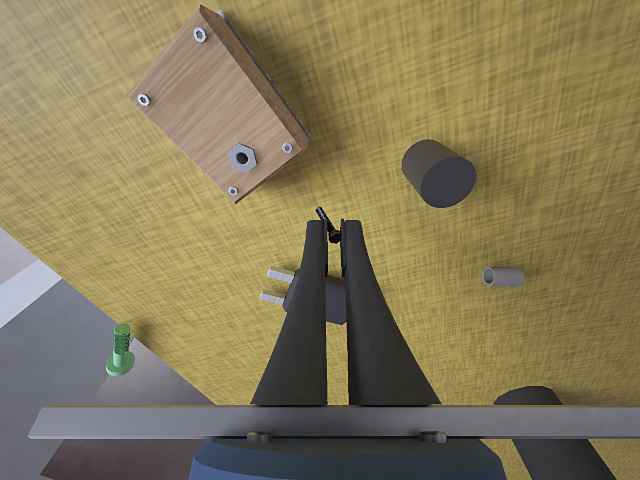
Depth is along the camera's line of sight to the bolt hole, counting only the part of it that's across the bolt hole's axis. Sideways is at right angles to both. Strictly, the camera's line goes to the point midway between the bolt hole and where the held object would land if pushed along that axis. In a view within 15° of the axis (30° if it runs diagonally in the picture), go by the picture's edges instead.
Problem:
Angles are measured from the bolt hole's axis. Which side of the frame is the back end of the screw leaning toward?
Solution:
Right
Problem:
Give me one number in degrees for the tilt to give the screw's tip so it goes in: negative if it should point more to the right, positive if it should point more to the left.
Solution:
-15°
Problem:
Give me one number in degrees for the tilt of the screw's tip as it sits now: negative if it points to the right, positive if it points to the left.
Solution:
+15°
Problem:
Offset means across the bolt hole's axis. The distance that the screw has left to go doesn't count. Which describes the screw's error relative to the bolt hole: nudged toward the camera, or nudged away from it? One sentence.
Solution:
It's nudged away from the camera.
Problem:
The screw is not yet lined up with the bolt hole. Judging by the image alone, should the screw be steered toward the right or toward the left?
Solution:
Toward the left
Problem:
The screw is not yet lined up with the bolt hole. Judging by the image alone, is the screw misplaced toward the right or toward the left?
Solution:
Toward the right
